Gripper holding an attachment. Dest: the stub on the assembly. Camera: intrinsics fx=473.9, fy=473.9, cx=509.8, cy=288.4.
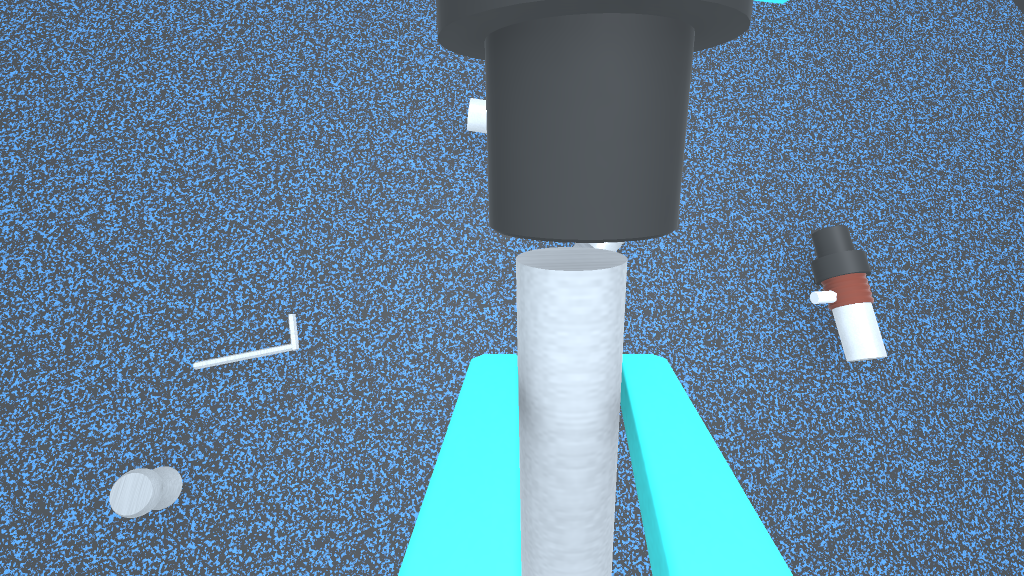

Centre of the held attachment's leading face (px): (580, 226)
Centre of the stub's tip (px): (570, 257)
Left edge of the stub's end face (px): (516, 257)
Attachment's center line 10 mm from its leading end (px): (584, 114)
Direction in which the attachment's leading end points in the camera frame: [0.01, 0.96, 0.28]
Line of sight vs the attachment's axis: 81.1 deg
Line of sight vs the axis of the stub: 77.6 deg
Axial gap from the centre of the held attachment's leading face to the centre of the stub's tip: 3.9 mm
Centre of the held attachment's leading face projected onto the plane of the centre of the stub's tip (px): (579, 266)
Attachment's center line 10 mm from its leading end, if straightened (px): (583, 114)
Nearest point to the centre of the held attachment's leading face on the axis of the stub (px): (571, 220)
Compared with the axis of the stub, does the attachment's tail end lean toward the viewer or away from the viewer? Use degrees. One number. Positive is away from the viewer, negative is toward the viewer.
-0.3
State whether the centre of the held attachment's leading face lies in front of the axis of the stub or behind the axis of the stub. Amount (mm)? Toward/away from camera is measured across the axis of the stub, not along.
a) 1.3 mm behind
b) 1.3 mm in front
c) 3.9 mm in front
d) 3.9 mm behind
c
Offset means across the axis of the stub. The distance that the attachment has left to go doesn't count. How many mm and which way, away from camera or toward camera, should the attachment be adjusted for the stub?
3.9 mm away from the camera.
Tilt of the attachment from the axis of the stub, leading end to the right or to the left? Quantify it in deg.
0.5 deg left
